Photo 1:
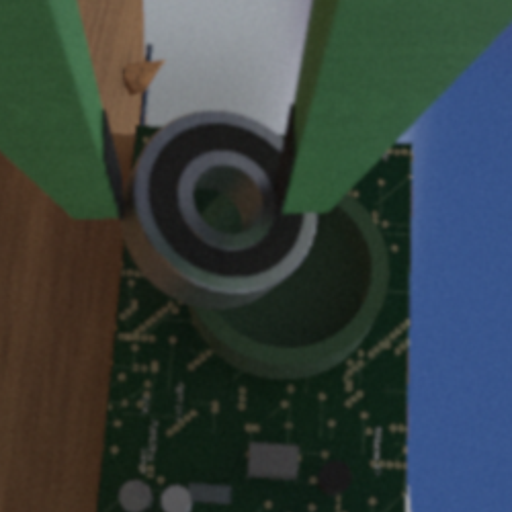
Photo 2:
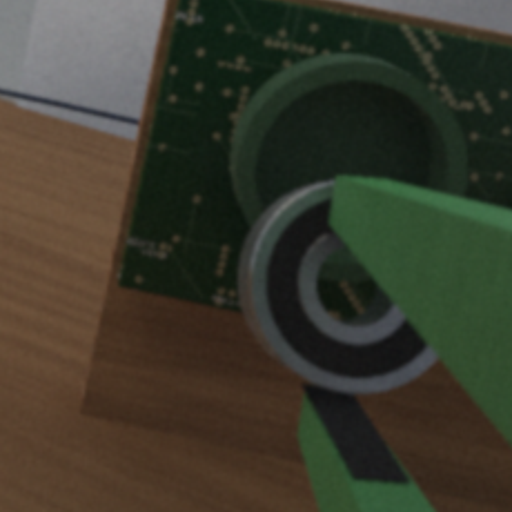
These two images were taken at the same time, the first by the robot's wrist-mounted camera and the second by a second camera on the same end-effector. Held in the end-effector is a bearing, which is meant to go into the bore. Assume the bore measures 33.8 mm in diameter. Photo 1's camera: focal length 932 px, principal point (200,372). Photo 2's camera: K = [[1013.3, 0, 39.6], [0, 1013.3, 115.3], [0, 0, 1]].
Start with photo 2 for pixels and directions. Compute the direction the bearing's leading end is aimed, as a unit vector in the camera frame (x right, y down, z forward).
[0.02, 0.11, 0.99]
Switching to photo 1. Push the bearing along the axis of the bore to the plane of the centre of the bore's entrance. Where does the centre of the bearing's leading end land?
(209,253)
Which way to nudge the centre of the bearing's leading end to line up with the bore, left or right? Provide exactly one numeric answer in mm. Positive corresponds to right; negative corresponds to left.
16
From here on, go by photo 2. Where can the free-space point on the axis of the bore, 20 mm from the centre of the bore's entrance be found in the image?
(377,203)
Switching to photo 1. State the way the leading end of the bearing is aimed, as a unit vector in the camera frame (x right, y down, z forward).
[-0.29, 0.21, 0.93]
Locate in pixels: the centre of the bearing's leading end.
(209,221)
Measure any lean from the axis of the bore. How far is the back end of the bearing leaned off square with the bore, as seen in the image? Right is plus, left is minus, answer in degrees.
17.2°
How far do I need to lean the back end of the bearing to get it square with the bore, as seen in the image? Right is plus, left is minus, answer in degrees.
-17.2°
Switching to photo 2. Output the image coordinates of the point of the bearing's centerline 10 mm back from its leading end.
(355,285)
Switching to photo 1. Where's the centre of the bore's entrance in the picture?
(286,266)
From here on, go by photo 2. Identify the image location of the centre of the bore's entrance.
(350,173)
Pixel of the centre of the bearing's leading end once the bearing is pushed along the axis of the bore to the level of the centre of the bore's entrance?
(321,253)
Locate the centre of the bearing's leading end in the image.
(338,282)
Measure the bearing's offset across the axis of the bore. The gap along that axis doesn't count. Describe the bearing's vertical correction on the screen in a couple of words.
Move it up
